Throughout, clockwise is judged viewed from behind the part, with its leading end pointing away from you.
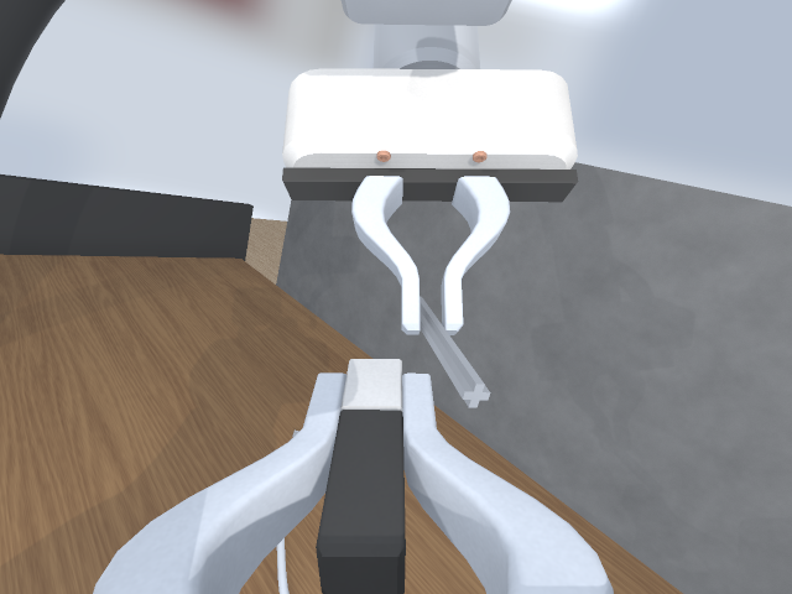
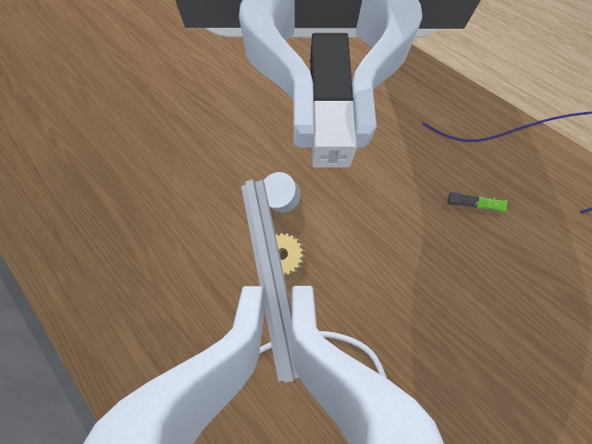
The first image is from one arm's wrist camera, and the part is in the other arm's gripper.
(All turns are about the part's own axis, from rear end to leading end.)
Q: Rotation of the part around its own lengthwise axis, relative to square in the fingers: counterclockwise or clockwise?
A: counterclockwise
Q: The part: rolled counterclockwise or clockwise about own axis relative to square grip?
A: counterclockwise
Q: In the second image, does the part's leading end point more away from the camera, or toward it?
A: away
